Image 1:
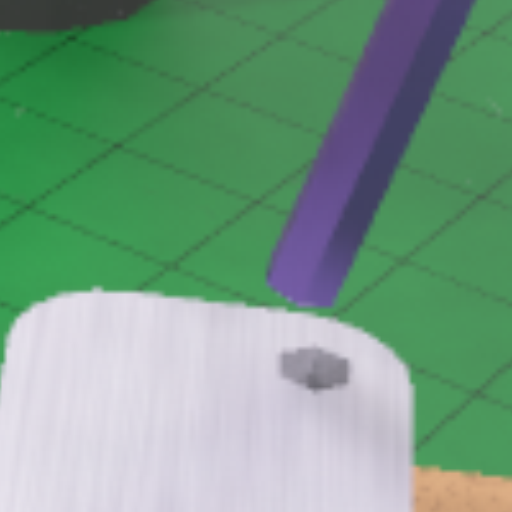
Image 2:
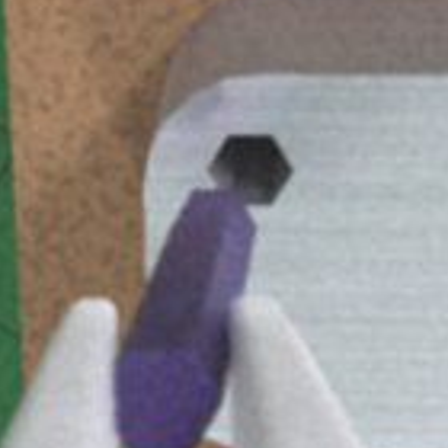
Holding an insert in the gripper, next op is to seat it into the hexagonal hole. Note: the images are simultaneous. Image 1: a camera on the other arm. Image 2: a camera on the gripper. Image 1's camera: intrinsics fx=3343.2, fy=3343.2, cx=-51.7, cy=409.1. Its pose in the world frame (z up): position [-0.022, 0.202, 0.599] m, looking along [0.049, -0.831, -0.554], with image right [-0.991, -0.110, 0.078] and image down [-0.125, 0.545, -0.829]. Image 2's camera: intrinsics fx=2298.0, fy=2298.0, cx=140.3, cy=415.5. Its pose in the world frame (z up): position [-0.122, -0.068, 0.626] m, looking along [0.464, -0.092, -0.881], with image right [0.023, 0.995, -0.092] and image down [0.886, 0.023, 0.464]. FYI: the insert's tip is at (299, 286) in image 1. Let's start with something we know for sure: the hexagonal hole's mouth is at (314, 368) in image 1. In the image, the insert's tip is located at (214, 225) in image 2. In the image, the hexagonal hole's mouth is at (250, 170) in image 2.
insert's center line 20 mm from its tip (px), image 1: (375, 119)
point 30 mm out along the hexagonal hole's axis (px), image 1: (359, 100)
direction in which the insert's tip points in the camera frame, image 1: [-0.30, 0.77, 0.56]
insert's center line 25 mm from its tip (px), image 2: (198, 276)
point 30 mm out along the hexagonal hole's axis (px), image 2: (232, 304)
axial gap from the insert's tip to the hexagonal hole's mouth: 7.3 mm
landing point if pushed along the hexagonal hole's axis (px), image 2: (219, 195)
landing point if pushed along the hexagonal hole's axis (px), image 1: (289, 349)

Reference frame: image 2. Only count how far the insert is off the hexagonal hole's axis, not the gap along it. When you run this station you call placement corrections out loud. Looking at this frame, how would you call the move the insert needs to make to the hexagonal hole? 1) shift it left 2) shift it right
2

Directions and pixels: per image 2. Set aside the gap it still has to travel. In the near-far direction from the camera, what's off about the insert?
It's too far from the camera.

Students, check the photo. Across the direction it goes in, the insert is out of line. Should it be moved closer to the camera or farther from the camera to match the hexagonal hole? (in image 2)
Closer

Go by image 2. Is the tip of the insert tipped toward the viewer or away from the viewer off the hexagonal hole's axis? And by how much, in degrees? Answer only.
13 deg away
